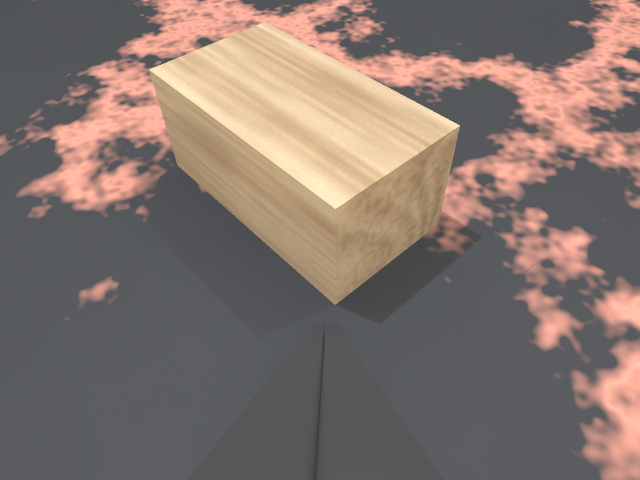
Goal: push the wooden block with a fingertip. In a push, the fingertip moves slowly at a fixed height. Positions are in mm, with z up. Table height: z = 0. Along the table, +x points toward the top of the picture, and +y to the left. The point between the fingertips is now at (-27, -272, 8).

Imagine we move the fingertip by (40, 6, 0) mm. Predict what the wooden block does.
It slides, and turns counterclockwise by about 15° (seen from above).

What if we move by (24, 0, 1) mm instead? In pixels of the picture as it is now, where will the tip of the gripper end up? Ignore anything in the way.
(323, 264)

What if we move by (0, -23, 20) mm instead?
(415, 290)
